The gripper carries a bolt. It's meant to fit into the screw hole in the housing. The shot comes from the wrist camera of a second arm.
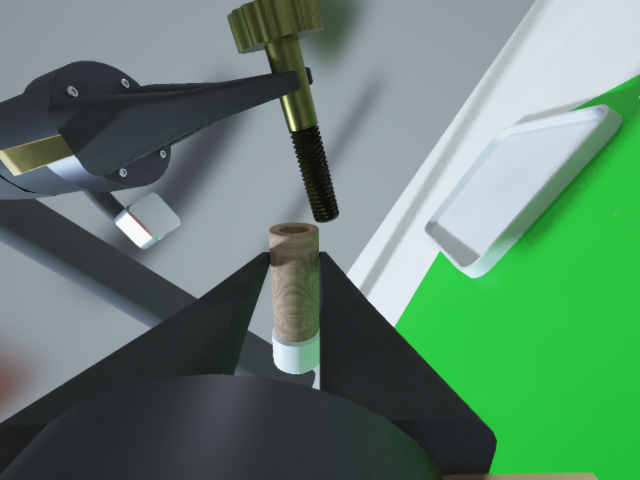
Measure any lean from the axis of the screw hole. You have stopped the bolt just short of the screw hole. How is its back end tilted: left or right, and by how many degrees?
Left, 14.2°
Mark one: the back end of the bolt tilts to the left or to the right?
left
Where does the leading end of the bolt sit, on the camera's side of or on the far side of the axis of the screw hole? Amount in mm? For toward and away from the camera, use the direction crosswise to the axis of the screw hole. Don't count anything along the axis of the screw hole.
far side, 16.7 mm
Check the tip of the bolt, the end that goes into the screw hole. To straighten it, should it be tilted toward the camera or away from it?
Toward the camera
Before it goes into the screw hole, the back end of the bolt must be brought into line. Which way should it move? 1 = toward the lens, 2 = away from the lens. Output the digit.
2
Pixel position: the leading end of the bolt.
(326, 216)
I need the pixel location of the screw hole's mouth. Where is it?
(293, 228)
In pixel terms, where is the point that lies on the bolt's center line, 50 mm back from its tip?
(304, 130)
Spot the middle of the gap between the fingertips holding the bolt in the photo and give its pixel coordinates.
(305, 77)
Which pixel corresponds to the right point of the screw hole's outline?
(308, 228)
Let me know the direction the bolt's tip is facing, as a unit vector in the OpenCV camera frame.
[0.24, 0.83, 0.51]
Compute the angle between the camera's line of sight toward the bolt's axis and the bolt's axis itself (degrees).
63.9 degrees
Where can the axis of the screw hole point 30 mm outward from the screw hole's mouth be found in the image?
(292, 171)
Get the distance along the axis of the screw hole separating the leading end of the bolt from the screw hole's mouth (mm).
2.5 mm
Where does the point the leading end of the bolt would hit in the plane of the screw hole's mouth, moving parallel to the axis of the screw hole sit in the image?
(326, 220)
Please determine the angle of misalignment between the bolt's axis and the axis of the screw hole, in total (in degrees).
19.2 degrees
